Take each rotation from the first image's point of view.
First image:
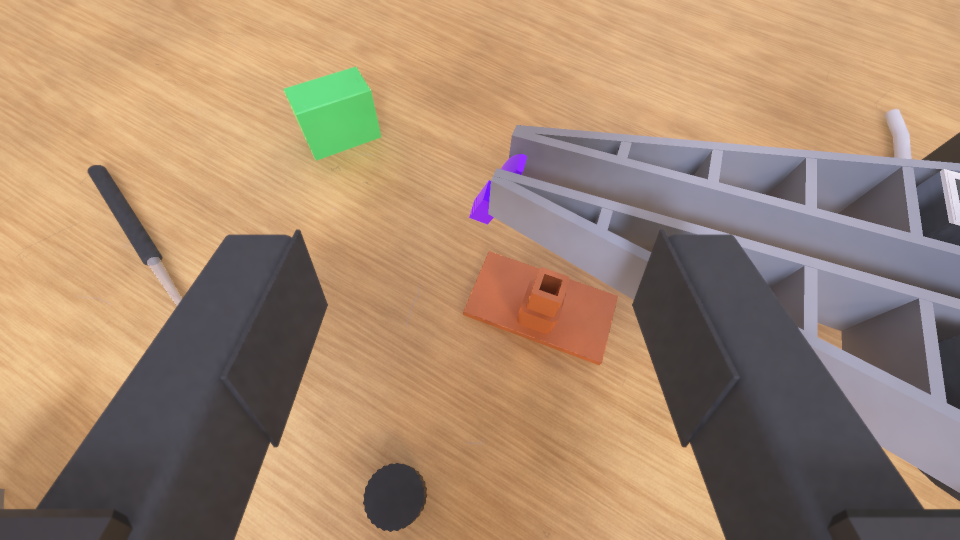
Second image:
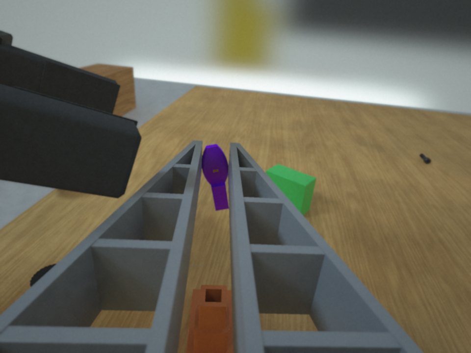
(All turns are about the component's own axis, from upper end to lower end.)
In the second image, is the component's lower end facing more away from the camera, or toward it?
away
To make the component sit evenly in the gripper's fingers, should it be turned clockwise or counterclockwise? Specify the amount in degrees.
clockwise, 9°
